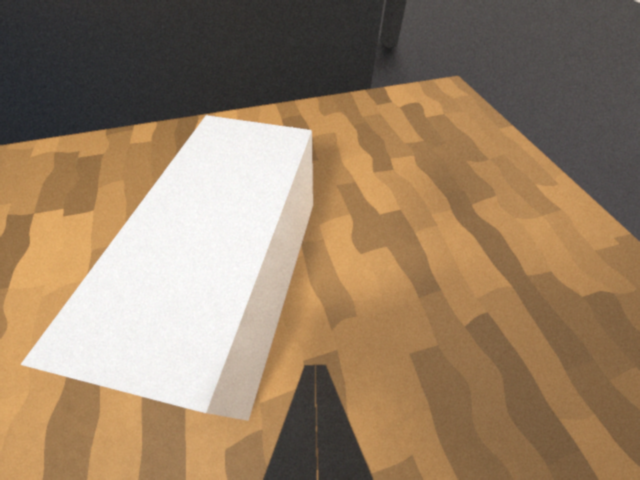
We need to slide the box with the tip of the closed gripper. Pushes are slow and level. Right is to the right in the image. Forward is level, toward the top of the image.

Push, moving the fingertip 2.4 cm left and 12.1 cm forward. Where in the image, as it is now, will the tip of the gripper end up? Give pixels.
[280, 167]

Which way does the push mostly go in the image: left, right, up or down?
up

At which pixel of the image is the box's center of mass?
[225, 253]

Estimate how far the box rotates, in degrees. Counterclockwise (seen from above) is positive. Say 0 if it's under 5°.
10
